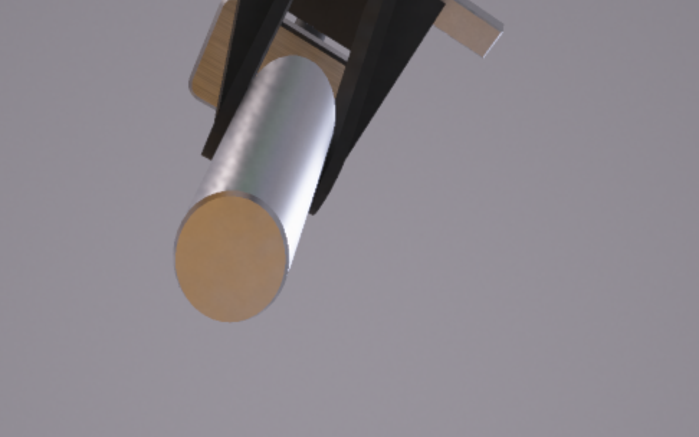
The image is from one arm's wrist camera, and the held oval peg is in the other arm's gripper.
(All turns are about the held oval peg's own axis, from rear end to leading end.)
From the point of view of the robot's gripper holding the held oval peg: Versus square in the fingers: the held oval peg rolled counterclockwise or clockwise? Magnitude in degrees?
clockwise, 9°
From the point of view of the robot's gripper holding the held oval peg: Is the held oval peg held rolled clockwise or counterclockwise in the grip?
clockwise
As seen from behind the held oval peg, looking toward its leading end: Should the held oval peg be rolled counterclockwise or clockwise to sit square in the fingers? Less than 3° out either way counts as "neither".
counterclockwise
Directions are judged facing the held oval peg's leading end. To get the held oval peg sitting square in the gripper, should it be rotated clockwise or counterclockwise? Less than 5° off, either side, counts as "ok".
clockwise
